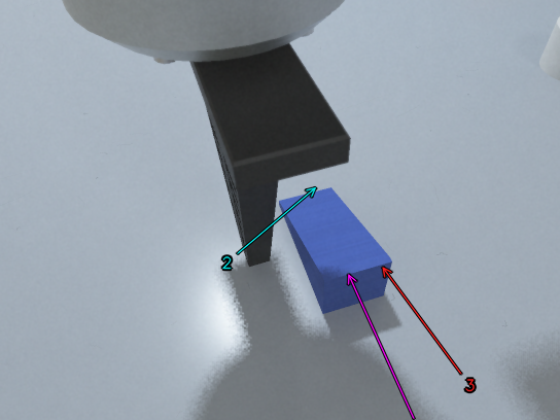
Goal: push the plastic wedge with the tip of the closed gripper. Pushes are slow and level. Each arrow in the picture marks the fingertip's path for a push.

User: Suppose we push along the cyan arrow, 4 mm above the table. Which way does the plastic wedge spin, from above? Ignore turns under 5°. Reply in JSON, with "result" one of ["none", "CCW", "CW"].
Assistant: {"result": "CW"}
